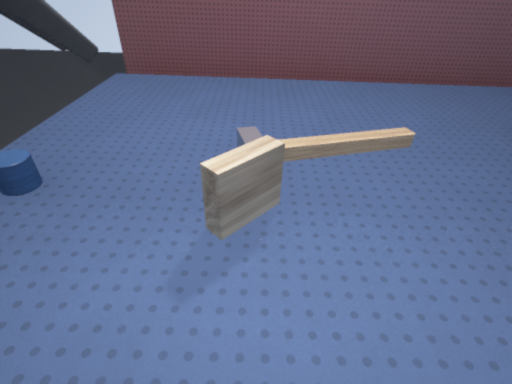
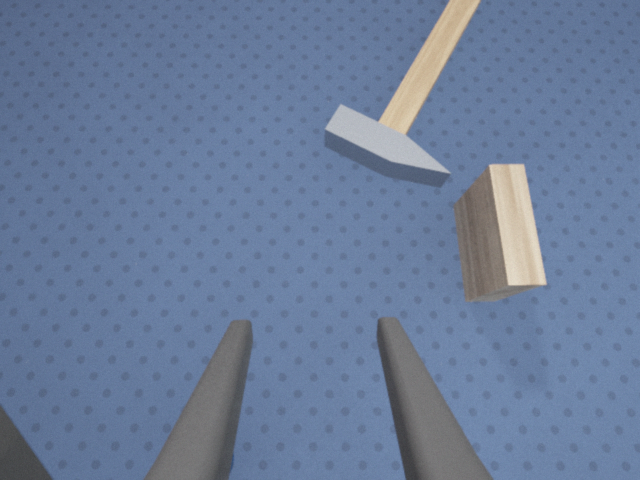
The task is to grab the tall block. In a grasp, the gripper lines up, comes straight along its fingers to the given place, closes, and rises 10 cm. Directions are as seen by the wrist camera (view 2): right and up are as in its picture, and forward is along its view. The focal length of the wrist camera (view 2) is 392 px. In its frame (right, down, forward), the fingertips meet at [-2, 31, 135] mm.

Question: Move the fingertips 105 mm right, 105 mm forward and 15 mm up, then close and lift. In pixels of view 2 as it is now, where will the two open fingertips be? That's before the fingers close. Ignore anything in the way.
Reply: [453, 265] and [522, 264]

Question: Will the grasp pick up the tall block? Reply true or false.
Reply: true

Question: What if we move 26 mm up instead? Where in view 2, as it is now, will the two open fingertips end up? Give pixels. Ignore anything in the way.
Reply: [252, 255] and [376, 253]

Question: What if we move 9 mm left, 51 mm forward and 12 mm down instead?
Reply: [251, 331] and [341, 329]

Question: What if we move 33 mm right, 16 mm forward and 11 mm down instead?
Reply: [344, 349] and [455, 347]
